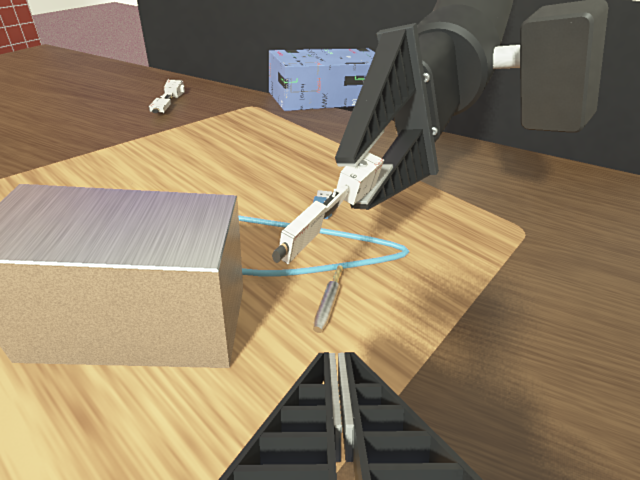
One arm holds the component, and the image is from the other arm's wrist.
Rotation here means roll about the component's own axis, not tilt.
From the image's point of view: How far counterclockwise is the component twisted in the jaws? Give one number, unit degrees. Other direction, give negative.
-27
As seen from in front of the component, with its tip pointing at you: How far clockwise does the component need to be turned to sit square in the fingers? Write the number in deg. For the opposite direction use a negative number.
-27
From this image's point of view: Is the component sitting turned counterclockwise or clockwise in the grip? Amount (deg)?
clockwise, 27°
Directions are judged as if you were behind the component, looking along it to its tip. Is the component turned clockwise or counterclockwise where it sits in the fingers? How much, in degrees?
counterclockwise, 27°
